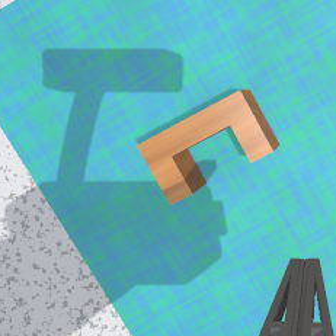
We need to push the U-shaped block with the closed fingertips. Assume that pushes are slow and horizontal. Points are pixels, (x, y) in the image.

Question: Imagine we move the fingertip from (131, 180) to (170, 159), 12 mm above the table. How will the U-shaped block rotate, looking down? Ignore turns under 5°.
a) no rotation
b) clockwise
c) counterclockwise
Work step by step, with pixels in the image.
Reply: In the image, it goes mostly right.
The center of mass is at (208, 139).
The push's line passes through the center of mass.
Pushing right, through the center of mass, slides it with almost no turn.
Answer: a
